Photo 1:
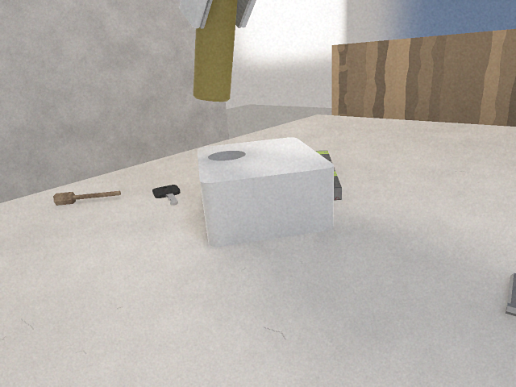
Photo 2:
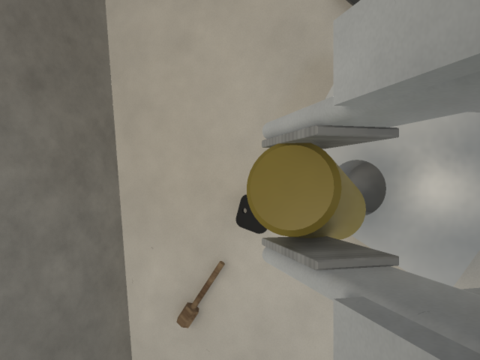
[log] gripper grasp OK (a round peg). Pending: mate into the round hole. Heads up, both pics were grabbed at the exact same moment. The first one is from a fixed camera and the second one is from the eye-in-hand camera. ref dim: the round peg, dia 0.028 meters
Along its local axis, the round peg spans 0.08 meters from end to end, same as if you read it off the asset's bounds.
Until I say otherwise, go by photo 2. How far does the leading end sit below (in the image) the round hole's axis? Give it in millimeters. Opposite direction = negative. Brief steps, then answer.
Leading end at [334, 209], round hole at [356, 188]
Gap along the axis ≈ 46.2 mm
Pushed straight in, it lands at [356, 204]
Its miss has a component of 15.9 px down in the image
Scale that way ≈ 1.83 px/mm
Offset = 15.9 / 1.83 = 8.7 mm
Final answer: +8.7
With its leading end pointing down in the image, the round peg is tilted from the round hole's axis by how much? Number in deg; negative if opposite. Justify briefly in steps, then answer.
Leading end at [334, 209]
50 mm back along its center line: [311, 197]
If it were straight, that would be at [296, 217]
The difference has a component of 20.1 px up in the image
At about 2.86 px/mm, that's 20.1 / 2.86 = 7.0 mm
Its back end leans asin(7.0 / 50) = 8° that way, so its leading end points down in the image
Final answer: +8
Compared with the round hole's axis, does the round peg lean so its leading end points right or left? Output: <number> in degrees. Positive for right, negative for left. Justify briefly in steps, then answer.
Leading end at [334, 209]
50 mm back along its center line: [311, 197]
If it were straight, that would be at [296, 217]
The difference has a component of 14.7 px right
At about 2.74 px/mm, that's 14.7 / 2.74 = 5.4 mm
Its back end leans asin(5.4 / 50) = 6° that way, so its leading end points left
Final answer: -6
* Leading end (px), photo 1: [211, 99]
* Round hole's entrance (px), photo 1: [226, 155]
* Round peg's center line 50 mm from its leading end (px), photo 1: [215, 27]
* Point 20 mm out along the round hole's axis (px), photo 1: [224, 131]
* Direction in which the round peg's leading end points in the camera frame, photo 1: [-0.10, 0.93, 0.35]
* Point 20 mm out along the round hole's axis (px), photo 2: [347, 188]
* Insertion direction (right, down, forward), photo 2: [0.46, 0.00, 0.89]
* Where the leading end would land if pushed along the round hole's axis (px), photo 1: [218, 157]
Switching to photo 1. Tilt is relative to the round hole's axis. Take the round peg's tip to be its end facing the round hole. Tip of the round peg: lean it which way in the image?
Right
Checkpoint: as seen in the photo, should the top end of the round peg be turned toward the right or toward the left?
left
